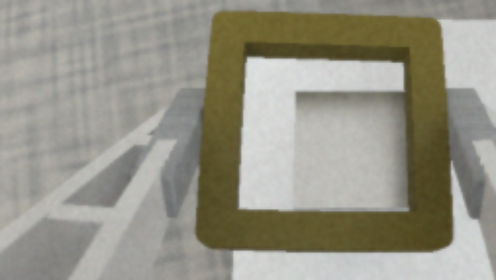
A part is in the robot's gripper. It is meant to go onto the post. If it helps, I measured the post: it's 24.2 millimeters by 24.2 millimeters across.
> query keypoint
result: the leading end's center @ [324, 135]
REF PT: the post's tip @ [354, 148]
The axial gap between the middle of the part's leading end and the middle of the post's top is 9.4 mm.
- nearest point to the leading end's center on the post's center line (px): [355, 134]

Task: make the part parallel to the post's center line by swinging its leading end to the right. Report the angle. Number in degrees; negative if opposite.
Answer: +4

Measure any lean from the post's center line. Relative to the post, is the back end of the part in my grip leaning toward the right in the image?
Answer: Yes
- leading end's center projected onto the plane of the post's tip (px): [325, 149]
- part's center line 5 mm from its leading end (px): [326, 127]

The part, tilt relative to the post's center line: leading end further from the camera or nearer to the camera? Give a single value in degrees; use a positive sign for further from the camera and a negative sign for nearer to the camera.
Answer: 0
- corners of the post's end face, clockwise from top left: [295, 91], [412, 91], [417, 207], [292, 207]
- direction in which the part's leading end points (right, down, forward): [-0.08, 0.39, 0.92]

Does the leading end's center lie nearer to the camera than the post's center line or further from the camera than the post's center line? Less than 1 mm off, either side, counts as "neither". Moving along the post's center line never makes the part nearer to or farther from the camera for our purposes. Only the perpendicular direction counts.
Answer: neither
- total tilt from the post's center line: 4°
